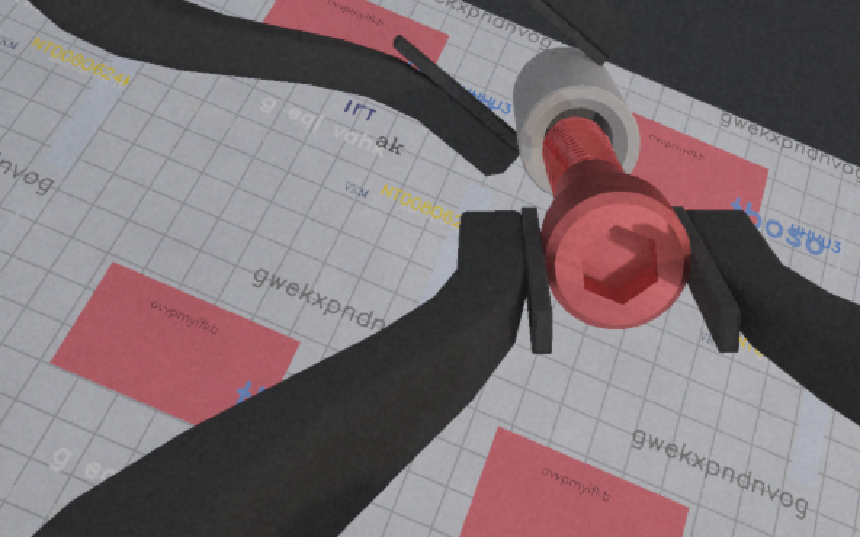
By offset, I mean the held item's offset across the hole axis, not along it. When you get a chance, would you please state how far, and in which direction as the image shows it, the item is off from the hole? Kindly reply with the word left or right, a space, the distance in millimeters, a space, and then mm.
left 0.8 mm
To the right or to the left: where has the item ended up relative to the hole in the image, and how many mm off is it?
To the left, 0.8 mm
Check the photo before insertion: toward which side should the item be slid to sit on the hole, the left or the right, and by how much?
The right, 0.8 mm
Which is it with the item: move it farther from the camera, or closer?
Move it farther from the camera, 2.0 mm.
